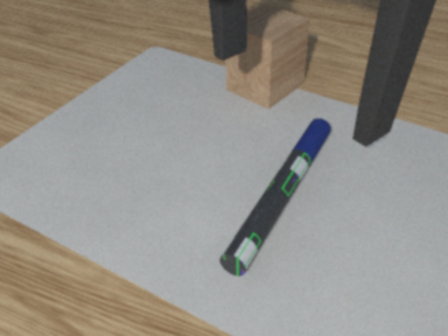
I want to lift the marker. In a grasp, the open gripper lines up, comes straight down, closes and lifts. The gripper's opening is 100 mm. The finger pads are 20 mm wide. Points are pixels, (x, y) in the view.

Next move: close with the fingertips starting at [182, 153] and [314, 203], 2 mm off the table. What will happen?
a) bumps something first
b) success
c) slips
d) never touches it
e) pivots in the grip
b
